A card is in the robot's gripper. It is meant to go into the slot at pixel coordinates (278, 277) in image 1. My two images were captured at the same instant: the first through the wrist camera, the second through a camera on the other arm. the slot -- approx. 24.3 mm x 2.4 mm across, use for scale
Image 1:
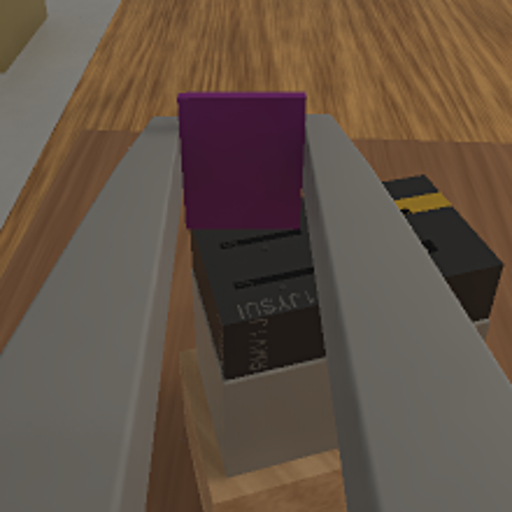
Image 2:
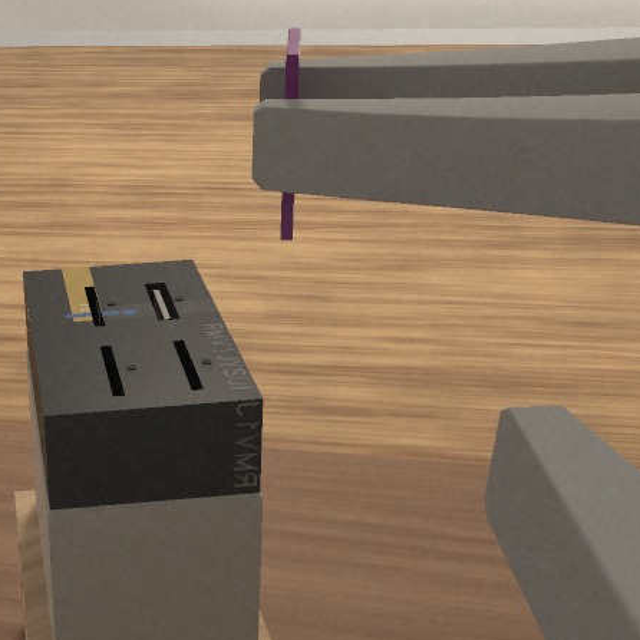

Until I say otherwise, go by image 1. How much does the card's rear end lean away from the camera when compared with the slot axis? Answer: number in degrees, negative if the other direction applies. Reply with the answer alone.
0
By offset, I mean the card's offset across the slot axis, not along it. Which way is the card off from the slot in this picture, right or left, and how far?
Left, 8.5 mm
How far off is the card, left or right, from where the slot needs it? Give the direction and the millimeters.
8.5 mm left
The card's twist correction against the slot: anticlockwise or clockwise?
The twist correction is anticlockwise.
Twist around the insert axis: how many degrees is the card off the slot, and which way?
15°, clockwise
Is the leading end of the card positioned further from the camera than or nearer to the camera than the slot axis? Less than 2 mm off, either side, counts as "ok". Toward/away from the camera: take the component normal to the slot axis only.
Nearer
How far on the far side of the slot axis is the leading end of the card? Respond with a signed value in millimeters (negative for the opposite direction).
-19.7
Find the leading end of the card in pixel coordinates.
(242, 226)
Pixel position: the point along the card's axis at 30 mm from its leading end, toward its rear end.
(241, 103)
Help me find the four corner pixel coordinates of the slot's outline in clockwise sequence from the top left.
(232, 283), (319, 265), (322, 271), (235, 289)
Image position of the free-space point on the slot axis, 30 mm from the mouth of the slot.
(280, 187)
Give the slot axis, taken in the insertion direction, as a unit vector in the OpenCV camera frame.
[0.02, 0.86, 0.51]
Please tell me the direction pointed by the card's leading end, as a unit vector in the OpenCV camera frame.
[0.01, 0.86, 0.51]
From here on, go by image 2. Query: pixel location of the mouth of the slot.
(187, 364)
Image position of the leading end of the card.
(287, 218)
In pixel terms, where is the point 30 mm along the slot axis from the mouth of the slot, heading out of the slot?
(187, 225)
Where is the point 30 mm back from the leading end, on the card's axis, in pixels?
(293, 52)
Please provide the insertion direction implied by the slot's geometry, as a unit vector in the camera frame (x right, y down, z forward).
[0.04, 0.89, 0.46]
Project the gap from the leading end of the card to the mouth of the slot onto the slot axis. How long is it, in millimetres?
34.6 mm
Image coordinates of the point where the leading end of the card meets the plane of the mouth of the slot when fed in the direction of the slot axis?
(281, 387)
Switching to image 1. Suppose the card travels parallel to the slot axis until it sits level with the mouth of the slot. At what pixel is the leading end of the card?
(243, 336)
